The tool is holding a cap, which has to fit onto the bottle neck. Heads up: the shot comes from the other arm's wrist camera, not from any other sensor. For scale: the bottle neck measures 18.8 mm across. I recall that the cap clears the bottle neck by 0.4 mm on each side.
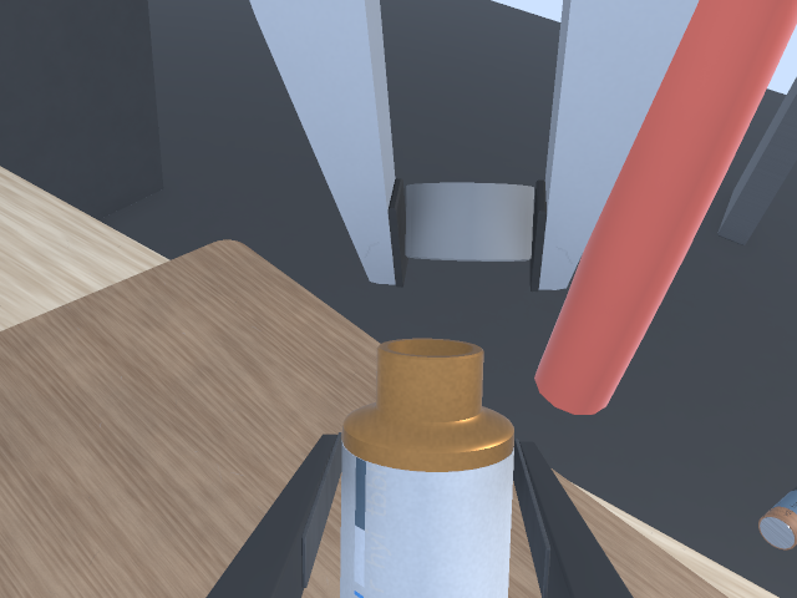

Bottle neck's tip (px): [430, 347]
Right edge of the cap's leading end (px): [530, 259]
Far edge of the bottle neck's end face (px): [431, 338]
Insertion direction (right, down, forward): [-0.02, 0.99, 0.11]
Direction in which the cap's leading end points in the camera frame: [-0.02, 0.99, 0.11]
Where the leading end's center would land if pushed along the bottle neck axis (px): [464, 344]
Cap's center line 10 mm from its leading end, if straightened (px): [469, 201]
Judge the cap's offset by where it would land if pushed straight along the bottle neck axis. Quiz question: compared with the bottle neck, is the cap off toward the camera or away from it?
Away from it
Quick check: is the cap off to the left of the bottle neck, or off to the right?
It's off to the right.
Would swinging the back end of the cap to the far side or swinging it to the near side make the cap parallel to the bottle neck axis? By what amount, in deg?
0°
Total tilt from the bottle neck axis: 0°
